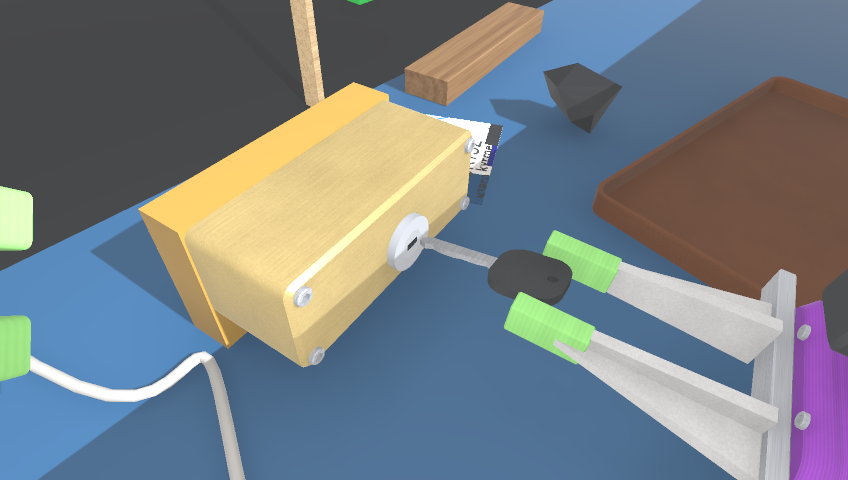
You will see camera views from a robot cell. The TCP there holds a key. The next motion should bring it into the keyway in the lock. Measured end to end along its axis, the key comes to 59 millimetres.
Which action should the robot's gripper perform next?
Tilt the key's back end 7 degrees down in the image and 2 degrees farther from the camera, pivoting on its tip. Roll it 10 degrees counterclockwise, as seen from its back end. Move the key 3 mm down in the image. Then push it straight in.
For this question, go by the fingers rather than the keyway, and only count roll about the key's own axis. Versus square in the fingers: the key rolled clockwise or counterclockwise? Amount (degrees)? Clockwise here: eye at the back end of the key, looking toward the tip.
Unclear from this view: probably between 21 degrees clockwise and 10 degrees counterclockwise. A closer look or another angle would help.
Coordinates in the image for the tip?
(421, 240)
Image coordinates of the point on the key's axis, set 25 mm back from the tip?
(478, 259)
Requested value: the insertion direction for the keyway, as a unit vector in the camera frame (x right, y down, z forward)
[-0.84, -0.39, 0.38]
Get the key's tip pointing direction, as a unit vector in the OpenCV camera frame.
[-0.87, -0.28, 0.41]
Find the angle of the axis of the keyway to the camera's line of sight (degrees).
66
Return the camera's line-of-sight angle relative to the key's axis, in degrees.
65
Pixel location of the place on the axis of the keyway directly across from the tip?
(418, 246)
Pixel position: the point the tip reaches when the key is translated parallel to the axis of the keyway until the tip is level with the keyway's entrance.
(415, 238)
